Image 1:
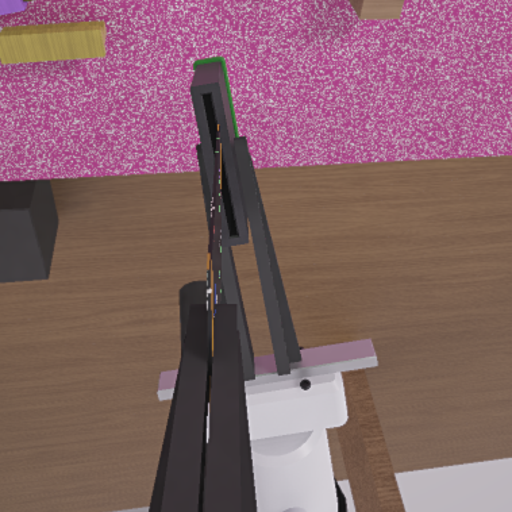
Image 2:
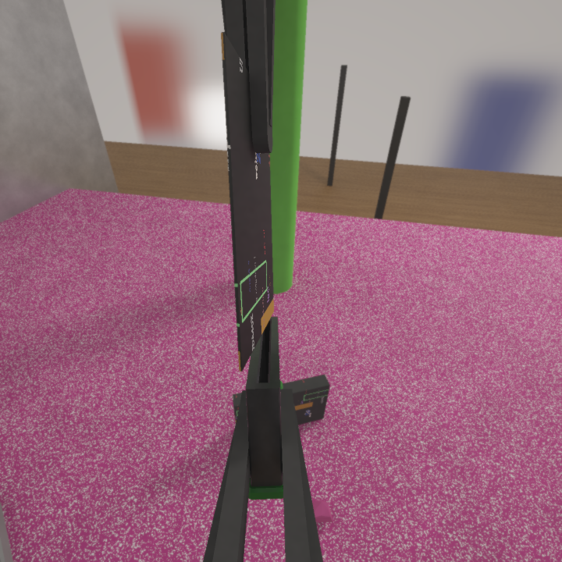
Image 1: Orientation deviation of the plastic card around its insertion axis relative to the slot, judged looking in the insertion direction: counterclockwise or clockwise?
clockwise

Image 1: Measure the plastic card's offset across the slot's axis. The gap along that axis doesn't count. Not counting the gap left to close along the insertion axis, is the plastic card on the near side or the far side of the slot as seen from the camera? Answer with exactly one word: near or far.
far

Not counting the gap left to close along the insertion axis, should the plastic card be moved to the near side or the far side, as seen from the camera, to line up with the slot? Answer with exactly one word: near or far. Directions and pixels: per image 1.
near
